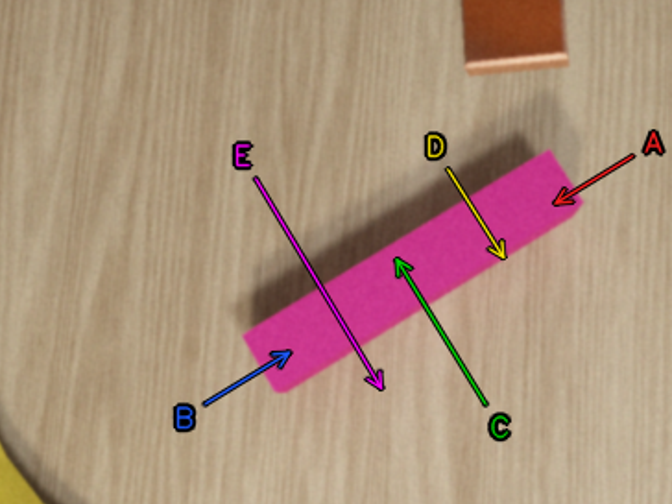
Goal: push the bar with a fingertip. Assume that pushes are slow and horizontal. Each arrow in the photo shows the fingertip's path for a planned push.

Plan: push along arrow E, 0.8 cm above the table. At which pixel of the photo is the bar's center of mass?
(415, 273)

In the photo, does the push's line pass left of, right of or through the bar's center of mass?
Left of it

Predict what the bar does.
It slides, and turns counterclockwise by about 40° (seen from above).
